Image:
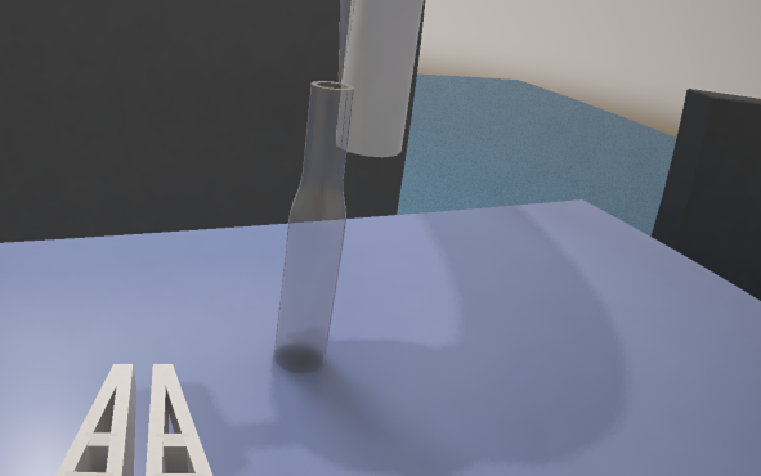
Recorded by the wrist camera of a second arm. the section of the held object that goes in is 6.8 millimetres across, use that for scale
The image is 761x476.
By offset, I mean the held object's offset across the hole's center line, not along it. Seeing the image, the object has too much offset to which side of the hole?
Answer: The right
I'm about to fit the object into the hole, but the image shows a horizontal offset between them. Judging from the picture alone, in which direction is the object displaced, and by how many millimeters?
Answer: Right, 3.0 mm.
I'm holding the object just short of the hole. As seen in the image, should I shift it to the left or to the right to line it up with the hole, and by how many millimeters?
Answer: To the left, 3.0 mm
